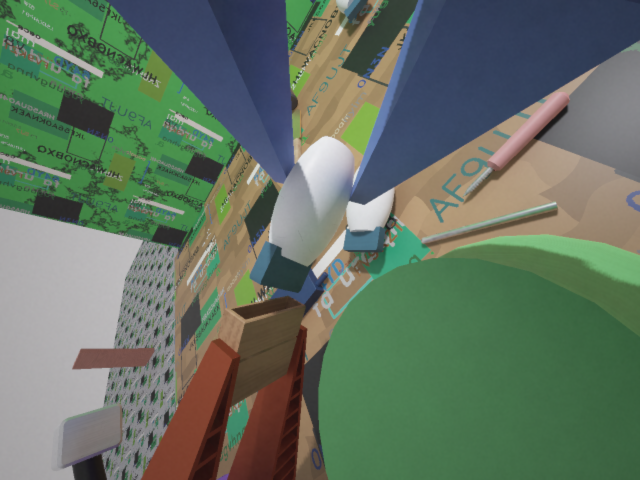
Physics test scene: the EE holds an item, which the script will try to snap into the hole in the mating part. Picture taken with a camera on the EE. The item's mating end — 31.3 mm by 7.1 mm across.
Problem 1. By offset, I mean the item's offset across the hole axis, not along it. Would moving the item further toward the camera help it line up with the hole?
Yes

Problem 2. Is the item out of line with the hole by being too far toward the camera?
No

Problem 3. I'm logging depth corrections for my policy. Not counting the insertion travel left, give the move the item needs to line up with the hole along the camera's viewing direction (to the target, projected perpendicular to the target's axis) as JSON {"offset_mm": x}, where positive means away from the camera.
{"offset_mm": -12.8}

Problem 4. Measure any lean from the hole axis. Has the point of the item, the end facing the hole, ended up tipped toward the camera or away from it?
Toward the camera

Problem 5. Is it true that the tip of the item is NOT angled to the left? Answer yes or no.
no

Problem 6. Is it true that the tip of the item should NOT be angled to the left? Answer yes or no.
yes
